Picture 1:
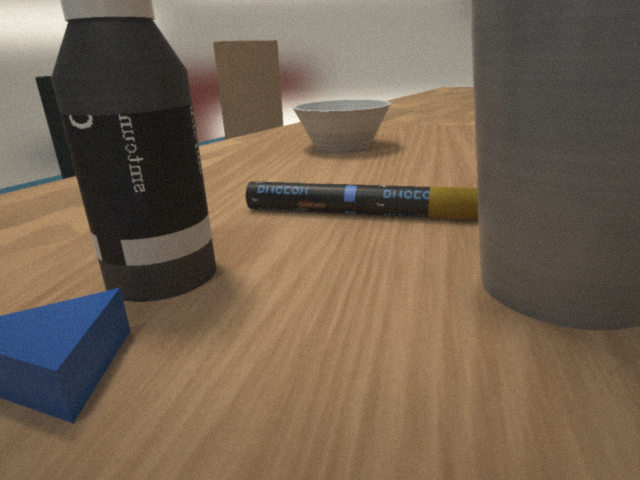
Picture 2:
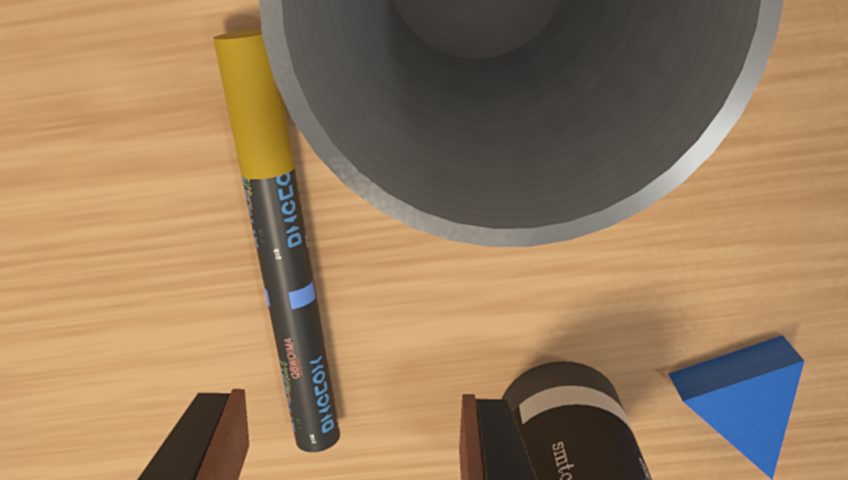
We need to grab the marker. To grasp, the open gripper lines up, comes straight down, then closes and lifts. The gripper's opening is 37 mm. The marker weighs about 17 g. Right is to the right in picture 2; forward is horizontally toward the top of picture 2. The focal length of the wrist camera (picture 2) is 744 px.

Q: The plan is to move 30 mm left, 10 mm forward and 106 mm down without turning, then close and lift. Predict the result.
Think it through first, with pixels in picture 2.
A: Open fingertips: (222, 170) and (346, 173)
Their height above the table: 9 mm
Way in: clear.
The fingers overlap it by 7 mm from their tips.
Width at the pads: 15 mm
Once gripped, the pads press on it about 10° from head-on.
Weight: about 17 g
Center of mass: (284, 258), 29 mm horizontally from the middle of where it's gripped
The pads can hold that.
Answer: It's held firmly, and lifts cleanly.

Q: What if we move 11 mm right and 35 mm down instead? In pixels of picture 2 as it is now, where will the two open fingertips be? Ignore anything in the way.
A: (334, 316) and (504, 320)

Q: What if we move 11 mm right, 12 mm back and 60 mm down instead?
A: (345, 310) and (491, 313)

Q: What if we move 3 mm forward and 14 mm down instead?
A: (262, 355) and (457, 360)

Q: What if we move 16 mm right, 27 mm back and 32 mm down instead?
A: (358, 426) and (520, 429)

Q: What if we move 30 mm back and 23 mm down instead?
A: (283, 464) and (452, 467)
